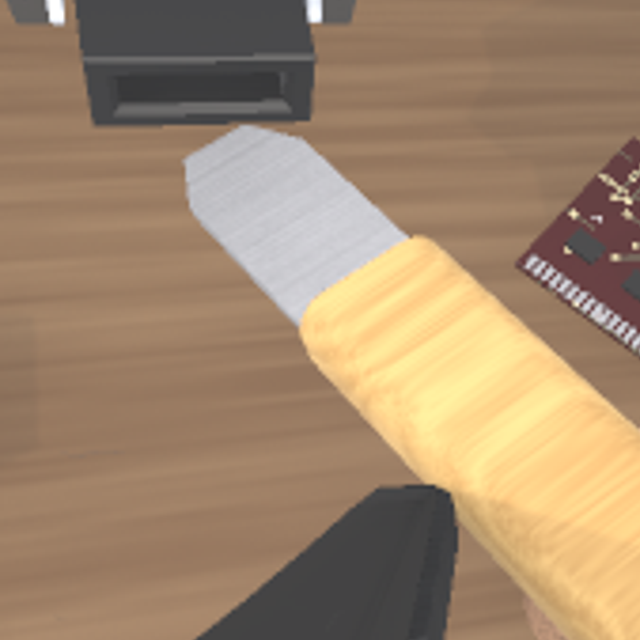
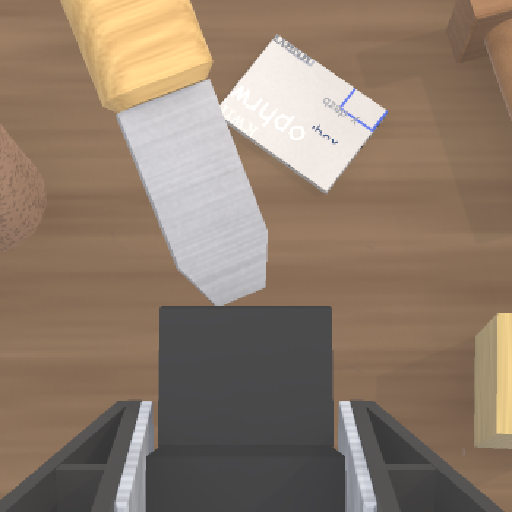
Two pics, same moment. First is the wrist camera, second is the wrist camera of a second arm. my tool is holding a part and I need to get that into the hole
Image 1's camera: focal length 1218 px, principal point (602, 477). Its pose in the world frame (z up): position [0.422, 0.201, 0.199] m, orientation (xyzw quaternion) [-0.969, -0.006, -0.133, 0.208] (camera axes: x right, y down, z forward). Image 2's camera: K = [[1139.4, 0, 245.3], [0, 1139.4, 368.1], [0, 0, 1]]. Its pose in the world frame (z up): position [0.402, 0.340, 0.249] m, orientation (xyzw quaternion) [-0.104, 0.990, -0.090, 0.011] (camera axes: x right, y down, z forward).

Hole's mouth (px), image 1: (204, 94)
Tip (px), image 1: (215, 144)
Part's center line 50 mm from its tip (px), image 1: (459, 388)
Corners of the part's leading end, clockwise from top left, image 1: (183, 158), (244, 124), (247, 129), (186, 164)
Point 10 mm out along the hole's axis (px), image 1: (215, 164)
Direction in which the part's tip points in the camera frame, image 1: [-0.64, -0.61, 0.47]
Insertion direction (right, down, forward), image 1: [-0.24, -0.91, 0.34]
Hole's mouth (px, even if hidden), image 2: (245, 314)
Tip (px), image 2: (241, 297)
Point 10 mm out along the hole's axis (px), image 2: (245, 250)
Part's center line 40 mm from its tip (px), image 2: (144, 50)
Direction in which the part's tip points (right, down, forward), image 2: [0.36, 0.92, 0.16]
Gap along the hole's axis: 3.8 mm
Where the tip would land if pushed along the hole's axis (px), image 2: (241, 320)
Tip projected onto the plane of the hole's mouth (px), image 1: (211, 118)
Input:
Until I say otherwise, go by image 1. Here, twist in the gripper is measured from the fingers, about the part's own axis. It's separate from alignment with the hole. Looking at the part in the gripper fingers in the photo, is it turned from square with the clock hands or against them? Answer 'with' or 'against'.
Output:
against
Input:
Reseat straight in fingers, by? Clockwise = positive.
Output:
+6°
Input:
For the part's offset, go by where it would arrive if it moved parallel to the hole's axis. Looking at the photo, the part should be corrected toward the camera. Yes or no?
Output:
Yes
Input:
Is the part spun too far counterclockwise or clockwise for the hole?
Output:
Counterclockwise
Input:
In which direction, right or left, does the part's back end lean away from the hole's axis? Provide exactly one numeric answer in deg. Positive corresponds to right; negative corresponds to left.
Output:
23
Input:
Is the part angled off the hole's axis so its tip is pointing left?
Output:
Yes
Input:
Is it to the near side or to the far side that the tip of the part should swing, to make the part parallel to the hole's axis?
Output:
Near side
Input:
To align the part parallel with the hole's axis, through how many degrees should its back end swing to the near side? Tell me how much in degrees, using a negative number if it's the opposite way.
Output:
-19
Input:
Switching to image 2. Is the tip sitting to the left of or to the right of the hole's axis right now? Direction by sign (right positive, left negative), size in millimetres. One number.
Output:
-0.7
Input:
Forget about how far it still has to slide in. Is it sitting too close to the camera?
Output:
No
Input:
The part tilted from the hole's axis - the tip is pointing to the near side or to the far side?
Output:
Far side
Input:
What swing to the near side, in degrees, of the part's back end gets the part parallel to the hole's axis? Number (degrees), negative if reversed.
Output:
-21
